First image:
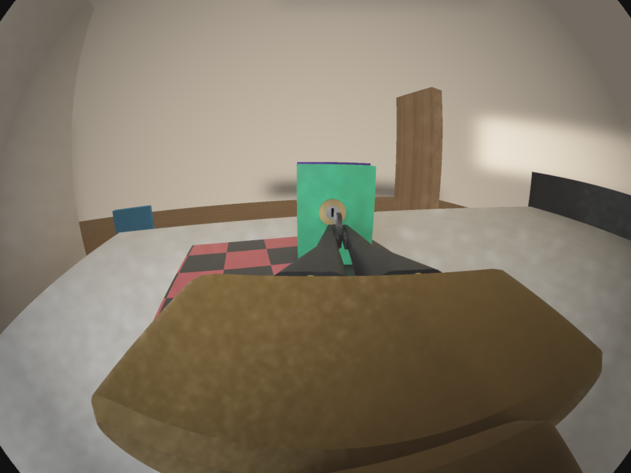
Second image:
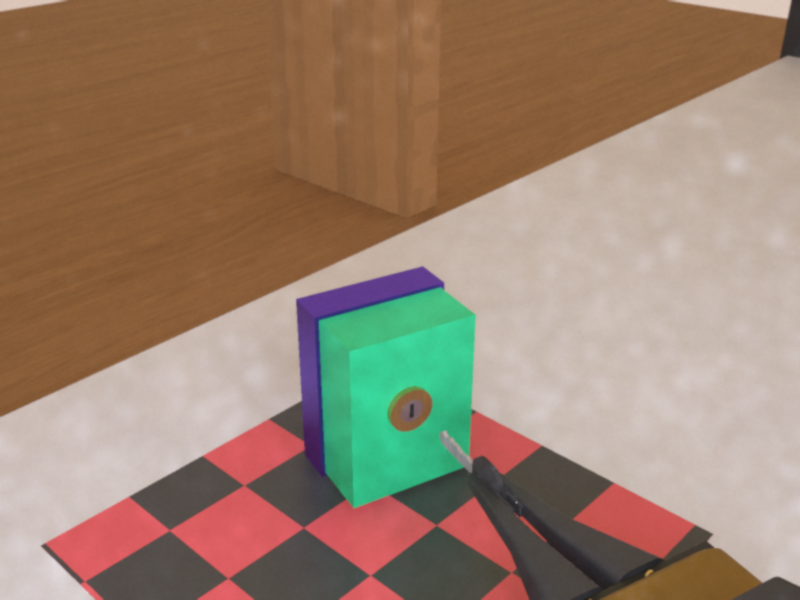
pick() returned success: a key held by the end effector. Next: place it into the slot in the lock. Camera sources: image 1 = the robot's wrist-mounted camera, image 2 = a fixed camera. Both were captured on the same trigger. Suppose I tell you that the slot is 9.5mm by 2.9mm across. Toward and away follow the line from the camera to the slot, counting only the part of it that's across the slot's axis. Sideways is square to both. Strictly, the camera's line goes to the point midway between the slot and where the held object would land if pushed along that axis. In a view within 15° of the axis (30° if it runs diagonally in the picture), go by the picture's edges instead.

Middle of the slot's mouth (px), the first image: (332, 212)
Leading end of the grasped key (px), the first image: (334, 215)
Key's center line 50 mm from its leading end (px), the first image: (339, 232)
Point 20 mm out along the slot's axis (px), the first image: (333, 217)
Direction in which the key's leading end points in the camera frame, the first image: [0.02, -0.30, 0.95]
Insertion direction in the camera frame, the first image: [0.00, -0.29, 0.96]
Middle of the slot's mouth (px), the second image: (411, 410)
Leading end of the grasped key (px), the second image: (441, 434)
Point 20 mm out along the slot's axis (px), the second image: (429, 428)
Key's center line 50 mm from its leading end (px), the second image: (492, 486)
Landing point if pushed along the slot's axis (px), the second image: (411, 404)
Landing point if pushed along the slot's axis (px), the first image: (332, 208)

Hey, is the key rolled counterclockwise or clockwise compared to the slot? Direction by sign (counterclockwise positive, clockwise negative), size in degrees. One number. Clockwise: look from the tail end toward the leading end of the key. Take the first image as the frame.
0

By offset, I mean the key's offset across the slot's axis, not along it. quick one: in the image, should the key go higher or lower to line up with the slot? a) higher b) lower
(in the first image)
b

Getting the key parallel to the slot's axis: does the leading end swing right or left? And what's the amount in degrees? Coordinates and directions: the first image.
Left, 1 deg
